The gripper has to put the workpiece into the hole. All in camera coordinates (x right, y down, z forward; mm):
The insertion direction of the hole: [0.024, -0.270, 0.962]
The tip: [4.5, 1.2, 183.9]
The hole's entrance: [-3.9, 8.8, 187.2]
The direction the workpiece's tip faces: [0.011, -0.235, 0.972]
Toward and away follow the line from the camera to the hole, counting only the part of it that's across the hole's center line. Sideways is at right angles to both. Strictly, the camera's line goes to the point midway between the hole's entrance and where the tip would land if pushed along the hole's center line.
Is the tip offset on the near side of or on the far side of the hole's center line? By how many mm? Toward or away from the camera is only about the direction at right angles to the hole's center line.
8.9 mm to the near side

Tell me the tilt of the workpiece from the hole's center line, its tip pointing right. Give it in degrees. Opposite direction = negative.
-1

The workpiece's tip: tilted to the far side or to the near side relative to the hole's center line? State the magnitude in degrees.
2° to the far side

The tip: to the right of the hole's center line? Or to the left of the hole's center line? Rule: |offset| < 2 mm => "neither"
right
